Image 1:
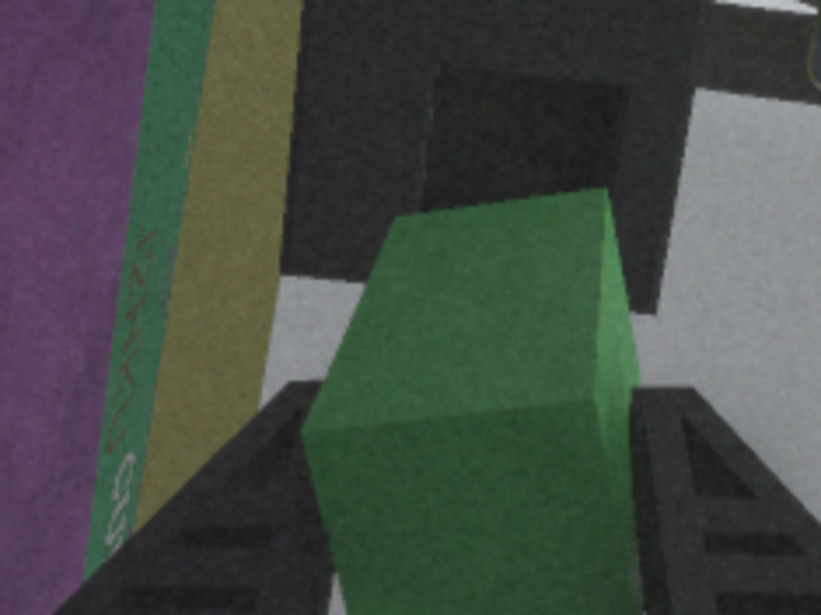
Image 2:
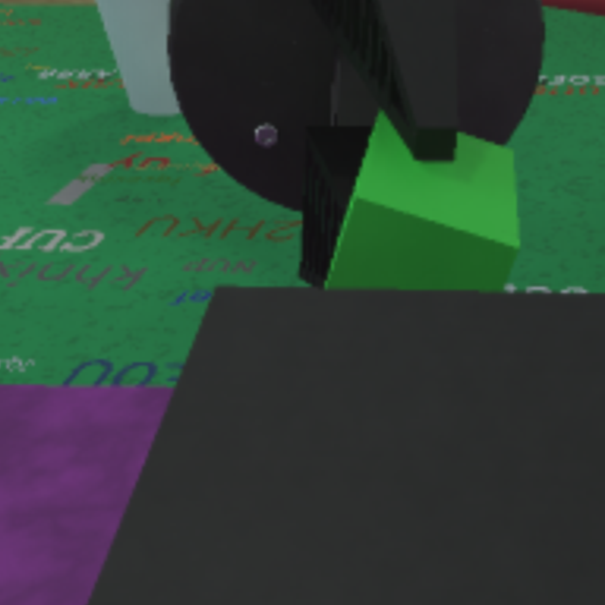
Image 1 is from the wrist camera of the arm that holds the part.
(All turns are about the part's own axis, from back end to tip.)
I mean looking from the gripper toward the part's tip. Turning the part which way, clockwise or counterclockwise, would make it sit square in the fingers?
clockwise

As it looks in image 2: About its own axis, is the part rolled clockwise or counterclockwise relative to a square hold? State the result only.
clockwise

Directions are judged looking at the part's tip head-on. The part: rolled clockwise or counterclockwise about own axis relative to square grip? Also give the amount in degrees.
12 degrees clockwise
